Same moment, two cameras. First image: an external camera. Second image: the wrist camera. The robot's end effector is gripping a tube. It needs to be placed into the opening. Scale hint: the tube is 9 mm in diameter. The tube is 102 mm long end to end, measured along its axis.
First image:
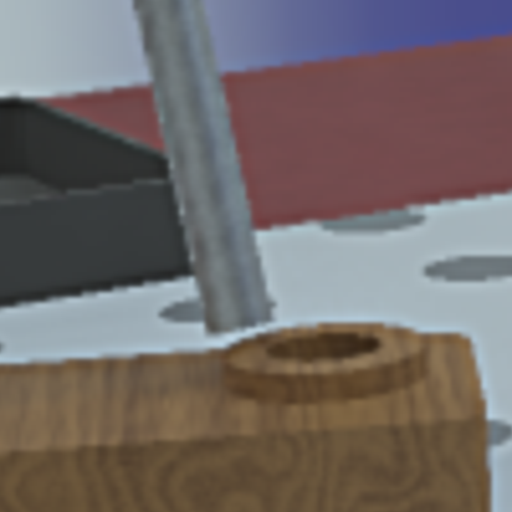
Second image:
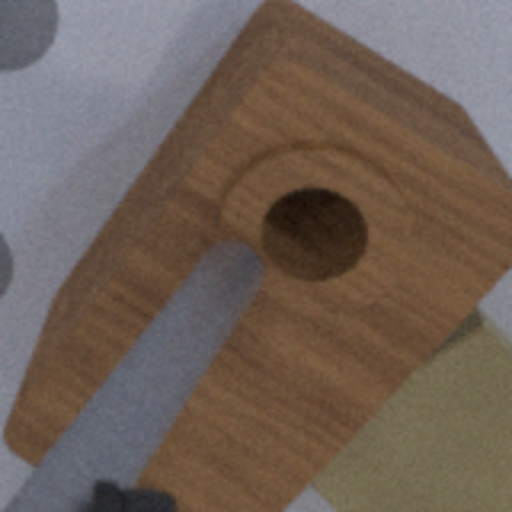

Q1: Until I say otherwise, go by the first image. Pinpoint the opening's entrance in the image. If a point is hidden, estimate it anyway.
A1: [324, 347]
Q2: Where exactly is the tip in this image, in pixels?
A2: [241, 329]
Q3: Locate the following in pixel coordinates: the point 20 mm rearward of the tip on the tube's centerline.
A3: [207, 179]
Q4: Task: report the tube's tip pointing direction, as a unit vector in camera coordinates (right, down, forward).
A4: [0.22, 0.97, 0.11]
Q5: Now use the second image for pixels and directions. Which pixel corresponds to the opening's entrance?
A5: [313, 235]
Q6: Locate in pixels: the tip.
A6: [234, 268]
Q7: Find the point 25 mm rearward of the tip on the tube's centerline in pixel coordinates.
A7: [175, 351]
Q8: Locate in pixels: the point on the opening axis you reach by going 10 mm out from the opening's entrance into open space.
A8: [318, 266]
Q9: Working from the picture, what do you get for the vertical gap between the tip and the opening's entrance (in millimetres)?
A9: 1.6
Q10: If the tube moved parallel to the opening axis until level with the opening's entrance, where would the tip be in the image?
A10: [234, 263]
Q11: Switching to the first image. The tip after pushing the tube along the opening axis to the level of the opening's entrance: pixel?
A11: [242, 341]
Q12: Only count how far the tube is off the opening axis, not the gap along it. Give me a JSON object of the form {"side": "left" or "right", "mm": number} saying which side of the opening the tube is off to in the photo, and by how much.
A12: {"side": "left", "mm": 10.7}
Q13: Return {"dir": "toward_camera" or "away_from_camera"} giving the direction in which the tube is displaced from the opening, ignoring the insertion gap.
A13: {"dir": "away_from_camera"}
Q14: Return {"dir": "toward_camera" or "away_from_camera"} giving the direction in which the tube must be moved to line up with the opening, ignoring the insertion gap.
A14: {"dir": "toward_camera"}
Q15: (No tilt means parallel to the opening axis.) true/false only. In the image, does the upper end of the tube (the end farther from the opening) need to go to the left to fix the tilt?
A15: false
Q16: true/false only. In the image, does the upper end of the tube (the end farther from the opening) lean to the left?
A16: true
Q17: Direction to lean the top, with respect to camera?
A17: Toward the camera.
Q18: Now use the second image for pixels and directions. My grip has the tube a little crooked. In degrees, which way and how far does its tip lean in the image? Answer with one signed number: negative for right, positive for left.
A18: -16°
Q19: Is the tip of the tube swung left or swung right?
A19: It's swung right.
